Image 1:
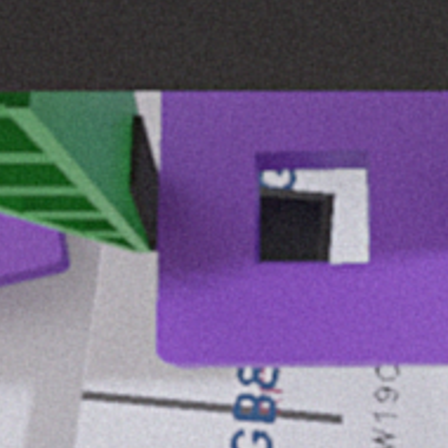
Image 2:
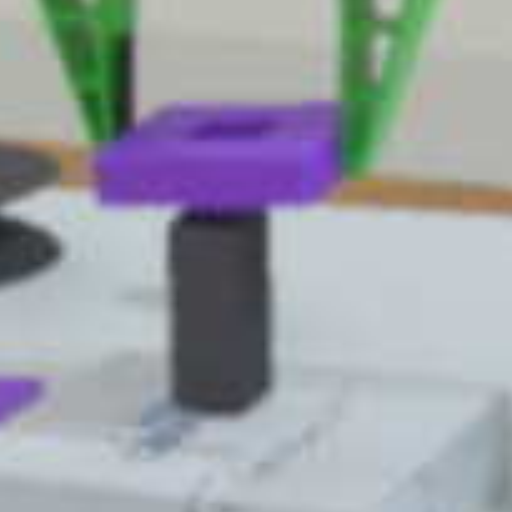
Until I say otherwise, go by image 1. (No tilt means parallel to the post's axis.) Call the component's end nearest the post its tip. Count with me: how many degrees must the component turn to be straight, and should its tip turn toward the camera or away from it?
3 degrees, toward the camera.

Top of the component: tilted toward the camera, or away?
Toward

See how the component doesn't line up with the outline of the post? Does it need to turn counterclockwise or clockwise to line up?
clockwise

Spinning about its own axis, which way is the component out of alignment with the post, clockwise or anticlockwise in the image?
It's out anticlockwise.

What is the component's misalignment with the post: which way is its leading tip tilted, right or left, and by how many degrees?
Right, 3 degrees

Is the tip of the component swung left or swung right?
It's swung right.

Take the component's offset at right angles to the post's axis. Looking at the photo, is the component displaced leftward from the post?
No
